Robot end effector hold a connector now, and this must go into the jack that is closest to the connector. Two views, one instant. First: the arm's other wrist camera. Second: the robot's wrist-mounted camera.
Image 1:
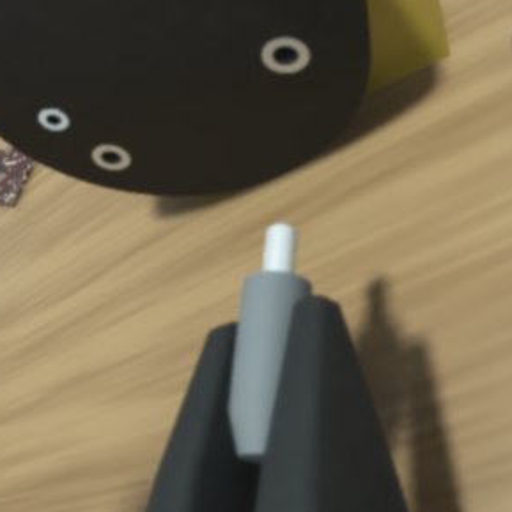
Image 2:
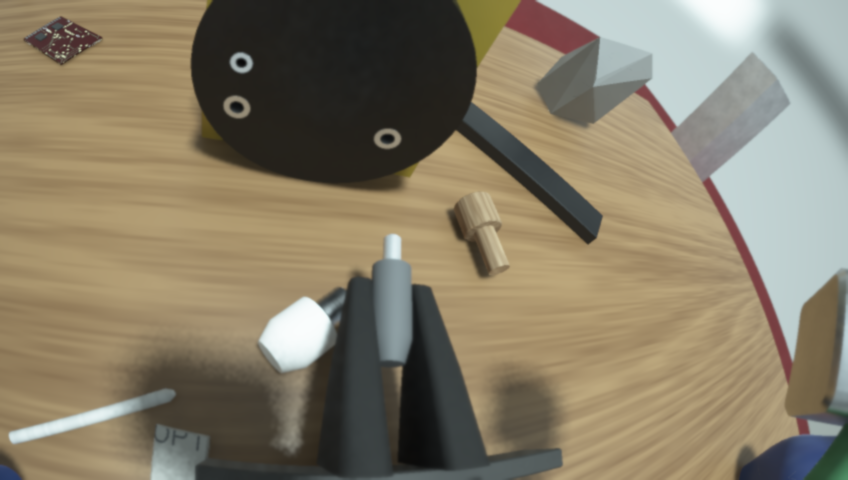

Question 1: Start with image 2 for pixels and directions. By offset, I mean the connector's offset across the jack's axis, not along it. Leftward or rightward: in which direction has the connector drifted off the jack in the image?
Rightward

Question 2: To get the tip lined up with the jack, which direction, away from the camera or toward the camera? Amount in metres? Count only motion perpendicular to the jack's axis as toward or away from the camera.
toward, 0.0005 m

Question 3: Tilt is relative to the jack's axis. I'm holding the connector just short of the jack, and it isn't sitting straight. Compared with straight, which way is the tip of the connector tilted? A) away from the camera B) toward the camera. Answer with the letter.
A

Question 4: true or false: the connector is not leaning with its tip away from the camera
false

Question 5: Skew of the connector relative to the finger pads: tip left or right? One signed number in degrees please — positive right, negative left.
3.4

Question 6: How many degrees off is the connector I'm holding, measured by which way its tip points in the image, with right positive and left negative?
3.0°

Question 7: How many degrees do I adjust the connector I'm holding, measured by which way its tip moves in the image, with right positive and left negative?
-3.0°
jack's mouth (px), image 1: (285, 55)
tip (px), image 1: (282, 229)
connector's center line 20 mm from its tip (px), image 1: (273, 337)
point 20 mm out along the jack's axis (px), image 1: (282, 125)
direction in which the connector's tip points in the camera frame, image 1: [0.04, -0.86, 0.50]
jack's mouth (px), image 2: (387, 138)
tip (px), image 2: (392, 237)
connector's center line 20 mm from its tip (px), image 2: (391, 296)
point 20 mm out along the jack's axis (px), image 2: (388, 177)
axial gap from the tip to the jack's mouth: 0.0441 m
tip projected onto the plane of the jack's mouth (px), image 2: (389, 139)
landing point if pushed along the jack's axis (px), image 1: (289, 54)

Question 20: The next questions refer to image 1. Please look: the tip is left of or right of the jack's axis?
right
